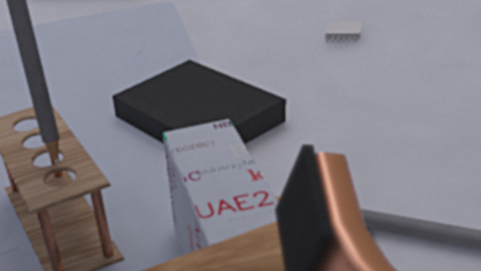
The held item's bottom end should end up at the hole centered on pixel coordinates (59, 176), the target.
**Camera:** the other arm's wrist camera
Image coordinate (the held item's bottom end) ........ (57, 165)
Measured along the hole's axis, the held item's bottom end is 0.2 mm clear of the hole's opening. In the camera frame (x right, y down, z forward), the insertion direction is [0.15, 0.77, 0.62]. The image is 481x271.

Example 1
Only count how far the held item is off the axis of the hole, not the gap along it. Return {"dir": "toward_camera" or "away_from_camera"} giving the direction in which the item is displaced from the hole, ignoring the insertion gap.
{"dir": "away_from_camera"}
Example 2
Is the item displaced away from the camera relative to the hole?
Yes
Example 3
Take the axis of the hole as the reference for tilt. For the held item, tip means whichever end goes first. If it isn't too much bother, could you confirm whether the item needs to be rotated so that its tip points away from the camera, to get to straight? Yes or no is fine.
Yes
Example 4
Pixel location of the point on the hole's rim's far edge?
(57, 168)
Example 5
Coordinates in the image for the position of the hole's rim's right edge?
(75, 172)
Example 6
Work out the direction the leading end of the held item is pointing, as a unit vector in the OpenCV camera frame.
[0.20, 0.89, 0.41]
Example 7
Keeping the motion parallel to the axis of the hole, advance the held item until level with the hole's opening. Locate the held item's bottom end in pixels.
(57, 165)
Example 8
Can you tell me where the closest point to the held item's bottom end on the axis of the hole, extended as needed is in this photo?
(59, 176)
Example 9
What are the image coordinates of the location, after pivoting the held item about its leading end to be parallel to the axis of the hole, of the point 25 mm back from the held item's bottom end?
(45, 114)
